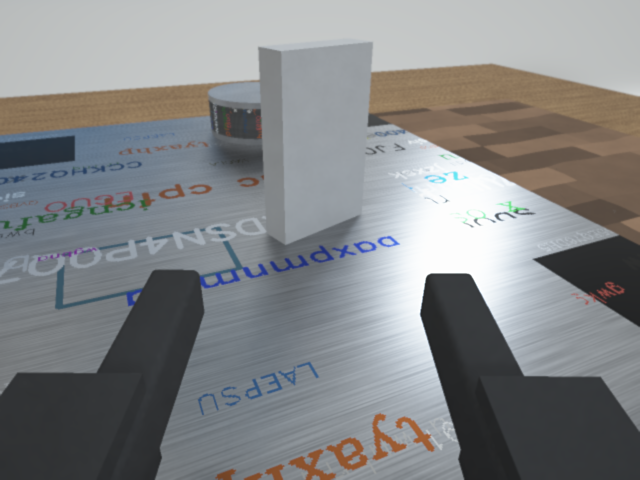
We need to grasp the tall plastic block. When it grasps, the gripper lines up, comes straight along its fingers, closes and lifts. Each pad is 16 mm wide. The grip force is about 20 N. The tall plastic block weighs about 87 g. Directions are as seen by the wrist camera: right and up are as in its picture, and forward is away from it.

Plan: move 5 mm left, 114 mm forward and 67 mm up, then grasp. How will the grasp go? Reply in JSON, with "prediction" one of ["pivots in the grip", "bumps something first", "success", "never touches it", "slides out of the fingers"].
{"prediction": "success"}

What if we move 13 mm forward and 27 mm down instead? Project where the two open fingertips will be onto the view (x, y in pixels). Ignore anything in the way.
(213, 374) and (412, 376)

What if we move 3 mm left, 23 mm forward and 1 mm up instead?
(210, 282) and (395, 284)
